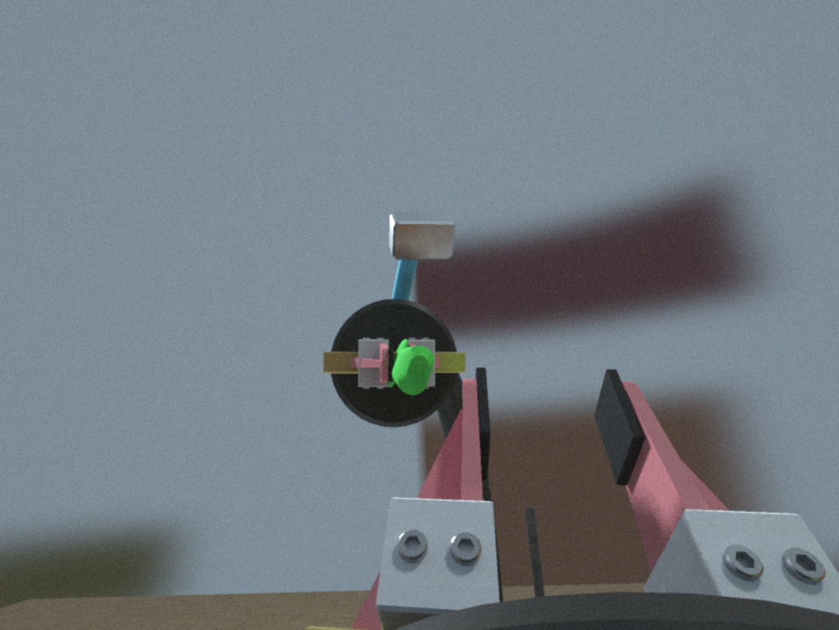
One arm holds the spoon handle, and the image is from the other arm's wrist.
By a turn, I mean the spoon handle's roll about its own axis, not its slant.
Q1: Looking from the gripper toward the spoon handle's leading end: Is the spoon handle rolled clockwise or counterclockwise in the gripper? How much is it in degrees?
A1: Counterclockwise, 18.6°
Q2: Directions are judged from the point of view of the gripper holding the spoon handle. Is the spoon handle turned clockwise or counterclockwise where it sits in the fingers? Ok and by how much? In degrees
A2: Counterclockwise, 18.6°
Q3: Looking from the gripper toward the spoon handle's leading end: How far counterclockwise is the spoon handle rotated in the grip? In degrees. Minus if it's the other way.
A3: 18.6
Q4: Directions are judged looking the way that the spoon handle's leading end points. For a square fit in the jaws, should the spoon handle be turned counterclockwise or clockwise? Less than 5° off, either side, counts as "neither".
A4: Clockwise
